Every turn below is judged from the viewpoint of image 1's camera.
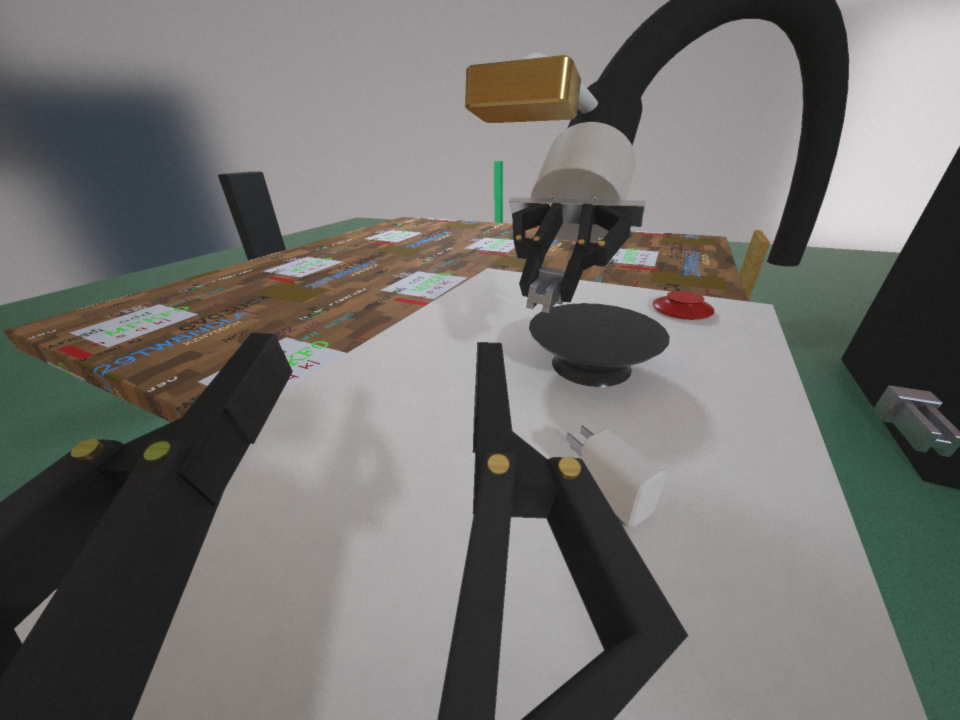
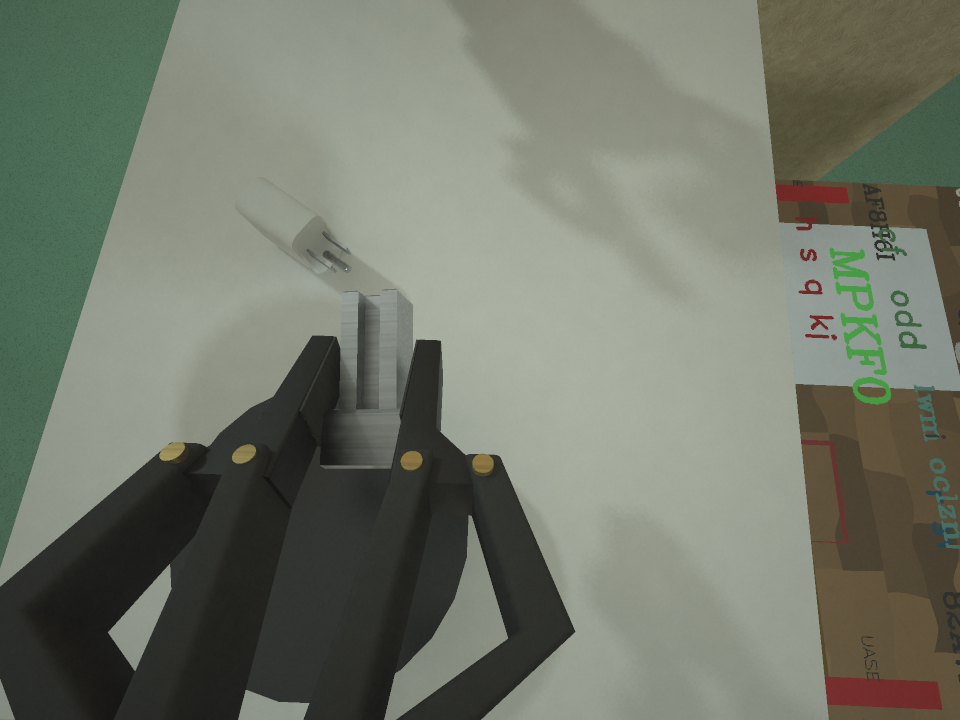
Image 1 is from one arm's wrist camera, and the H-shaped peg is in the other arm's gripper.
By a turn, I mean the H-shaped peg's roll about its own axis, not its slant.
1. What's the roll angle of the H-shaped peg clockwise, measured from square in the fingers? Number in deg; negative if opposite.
6
